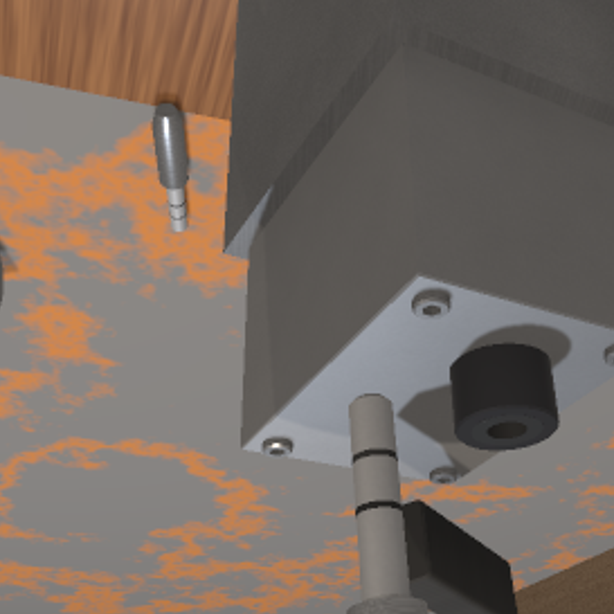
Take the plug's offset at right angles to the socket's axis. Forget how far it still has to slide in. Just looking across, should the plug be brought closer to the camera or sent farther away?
farther away

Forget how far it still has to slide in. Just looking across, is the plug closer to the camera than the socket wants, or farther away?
closer

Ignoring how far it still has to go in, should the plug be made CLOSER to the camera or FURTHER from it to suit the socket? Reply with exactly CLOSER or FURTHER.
FURTHER

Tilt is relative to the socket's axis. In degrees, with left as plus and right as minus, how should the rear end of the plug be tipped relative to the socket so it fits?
+2°

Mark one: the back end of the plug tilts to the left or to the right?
right

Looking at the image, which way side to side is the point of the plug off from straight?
Left

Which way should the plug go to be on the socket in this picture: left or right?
right

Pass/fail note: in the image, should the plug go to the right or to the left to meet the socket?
To the right

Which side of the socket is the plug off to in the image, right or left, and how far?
Left, 21.0 mm
